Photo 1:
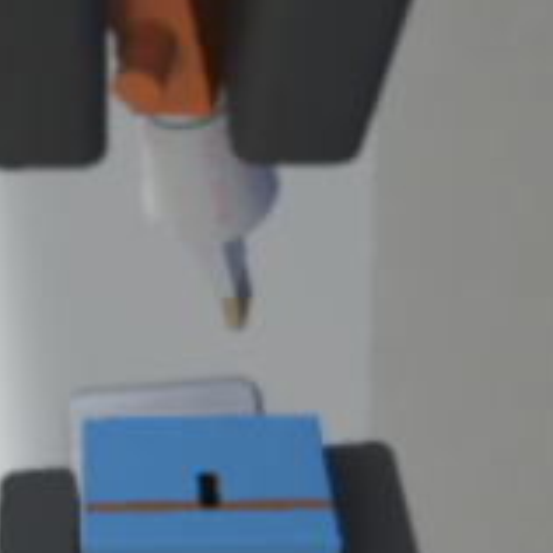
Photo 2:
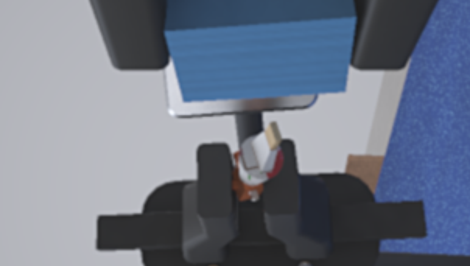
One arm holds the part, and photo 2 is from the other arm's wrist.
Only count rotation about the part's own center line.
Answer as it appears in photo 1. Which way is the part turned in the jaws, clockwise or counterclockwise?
clockwise

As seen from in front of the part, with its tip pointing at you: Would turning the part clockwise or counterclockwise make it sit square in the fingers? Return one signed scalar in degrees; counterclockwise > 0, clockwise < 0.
-15.3

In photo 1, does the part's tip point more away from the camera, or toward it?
away

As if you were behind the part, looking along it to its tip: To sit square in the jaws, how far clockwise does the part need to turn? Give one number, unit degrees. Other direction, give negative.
-15.3
